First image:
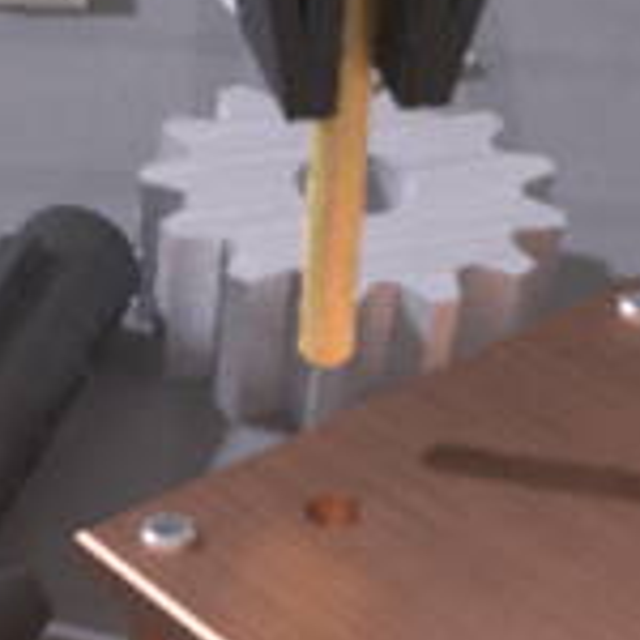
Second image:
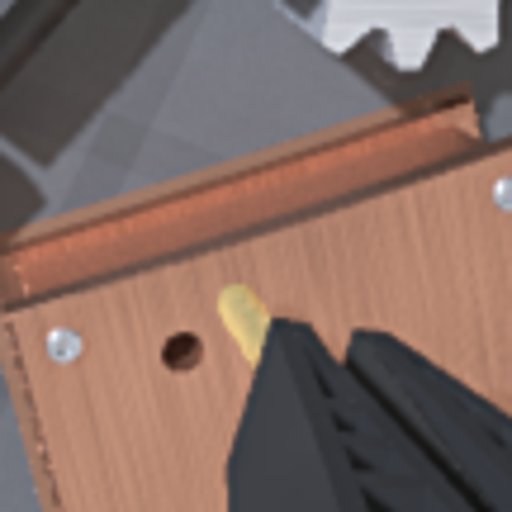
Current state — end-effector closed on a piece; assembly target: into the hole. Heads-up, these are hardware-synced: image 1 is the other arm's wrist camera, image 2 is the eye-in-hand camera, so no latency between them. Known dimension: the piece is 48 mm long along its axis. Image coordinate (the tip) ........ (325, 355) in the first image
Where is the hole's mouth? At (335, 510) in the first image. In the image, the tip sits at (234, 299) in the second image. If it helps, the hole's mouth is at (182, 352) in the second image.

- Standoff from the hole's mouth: 9 mm
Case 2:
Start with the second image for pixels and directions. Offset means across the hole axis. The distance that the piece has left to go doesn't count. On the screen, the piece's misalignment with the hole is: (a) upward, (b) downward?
(a) upward
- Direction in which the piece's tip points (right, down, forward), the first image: [0.01, 0.72, 0.69]
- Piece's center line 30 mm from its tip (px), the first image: (346, 28)
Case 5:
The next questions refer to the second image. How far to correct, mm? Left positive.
3 mm
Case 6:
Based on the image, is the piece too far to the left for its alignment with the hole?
No
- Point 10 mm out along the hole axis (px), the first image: (340, 411)
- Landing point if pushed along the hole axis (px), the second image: (214, 273)
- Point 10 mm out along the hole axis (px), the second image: (203, 385)
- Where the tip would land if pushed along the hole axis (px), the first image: (321, 442)
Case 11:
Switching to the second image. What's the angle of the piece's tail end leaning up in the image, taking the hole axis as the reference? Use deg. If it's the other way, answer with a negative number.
-3.2
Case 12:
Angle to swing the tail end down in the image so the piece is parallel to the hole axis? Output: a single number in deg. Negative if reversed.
-3.2
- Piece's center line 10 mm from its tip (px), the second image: (259, 336)
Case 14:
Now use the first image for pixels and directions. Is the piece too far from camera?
Yes
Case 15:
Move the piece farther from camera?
No
